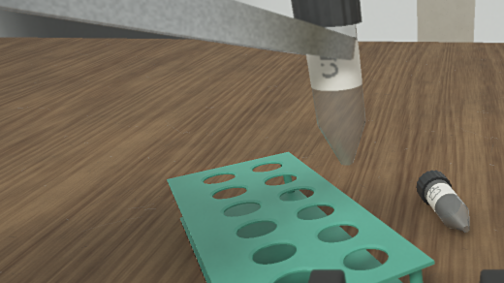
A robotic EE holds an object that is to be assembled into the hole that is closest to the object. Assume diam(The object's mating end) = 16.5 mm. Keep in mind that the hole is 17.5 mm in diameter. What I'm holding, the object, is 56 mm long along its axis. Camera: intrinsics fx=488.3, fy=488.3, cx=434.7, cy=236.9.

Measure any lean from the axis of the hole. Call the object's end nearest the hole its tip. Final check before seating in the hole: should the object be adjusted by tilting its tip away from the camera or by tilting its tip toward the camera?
It should be adjusted by tilting its tip 3° toward the camera.
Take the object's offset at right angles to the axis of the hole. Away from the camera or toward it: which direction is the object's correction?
Toward the camera.
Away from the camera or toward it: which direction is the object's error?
Away from the camera.
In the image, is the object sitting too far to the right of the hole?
No
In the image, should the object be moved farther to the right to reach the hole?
Yes
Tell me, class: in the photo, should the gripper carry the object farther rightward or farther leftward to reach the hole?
It should carry it farther rightward.
